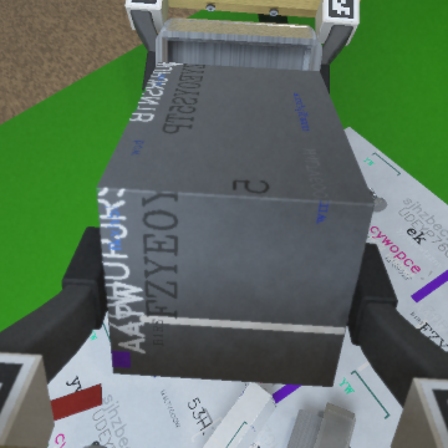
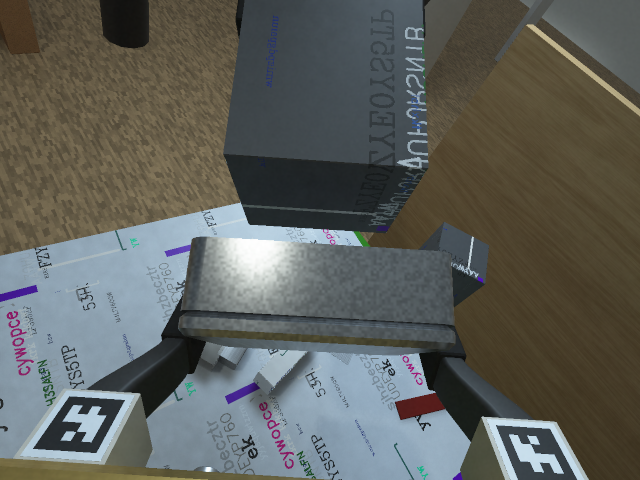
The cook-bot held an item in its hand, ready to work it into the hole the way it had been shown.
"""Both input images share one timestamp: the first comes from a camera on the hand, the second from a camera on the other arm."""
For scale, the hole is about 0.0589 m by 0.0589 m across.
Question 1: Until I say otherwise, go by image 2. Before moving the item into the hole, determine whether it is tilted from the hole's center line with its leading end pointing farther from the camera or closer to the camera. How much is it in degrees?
0°
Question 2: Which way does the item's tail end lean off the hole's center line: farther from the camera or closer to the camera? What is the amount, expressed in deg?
0°
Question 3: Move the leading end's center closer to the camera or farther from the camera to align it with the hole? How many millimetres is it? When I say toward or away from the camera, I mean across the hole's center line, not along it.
0 mm
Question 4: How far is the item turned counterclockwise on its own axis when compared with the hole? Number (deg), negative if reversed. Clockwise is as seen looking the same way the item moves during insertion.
0
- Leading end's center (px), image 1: x=234, y=138
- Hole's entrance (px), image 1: x=234, y=112
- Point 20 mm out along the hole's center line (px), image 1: x=234, y=132
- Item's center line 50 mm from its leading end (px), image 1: x=231, y=213
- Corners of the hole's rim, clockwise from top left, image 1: x=166, y=41, x=311, y=49, x=294, y=174, x=167, y=167
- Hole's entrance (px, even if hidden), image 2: x=317, y=273
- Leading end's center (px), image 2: x=321, y=202
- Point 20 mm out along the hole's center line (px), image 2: x=320, y=217
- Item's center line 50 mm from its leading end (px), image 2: x=327, y=84
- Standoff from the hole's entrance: 26 mm
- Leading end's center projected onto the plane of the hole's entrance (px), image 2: x=317, y=273
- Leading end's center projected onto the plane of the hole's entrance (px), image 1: x=235, y=111
